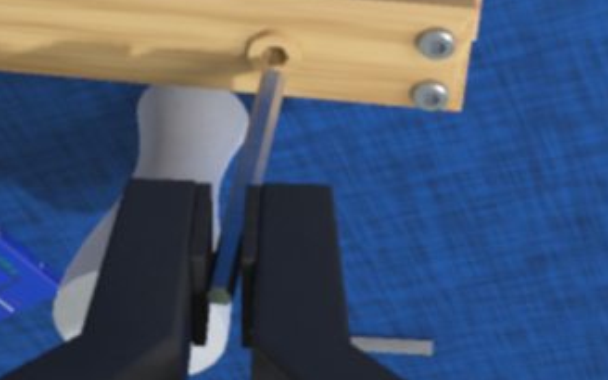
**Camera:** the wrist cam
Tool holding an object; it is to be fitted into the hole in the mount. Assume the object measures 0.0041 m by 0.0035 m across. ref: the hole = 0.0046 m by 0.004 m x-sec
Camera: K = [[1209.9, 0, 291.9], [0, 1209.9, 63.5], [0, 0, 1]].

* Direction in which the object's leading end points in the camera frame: [0.15, -0.63, 0.76]
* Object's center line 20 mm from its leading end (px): [251, 165]
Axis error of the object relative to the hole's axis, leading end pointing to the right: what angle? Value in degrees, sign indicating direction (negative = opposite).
2
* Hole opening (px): [274, 56]
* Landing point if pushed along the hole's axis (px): [277, 59]
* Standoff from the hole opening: 4.3 mm
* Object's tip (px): [273, 77]
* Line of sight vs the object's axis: 42°
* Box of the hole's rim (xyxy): [261, 46, 287, 66]
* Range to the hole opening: 19.4 cm
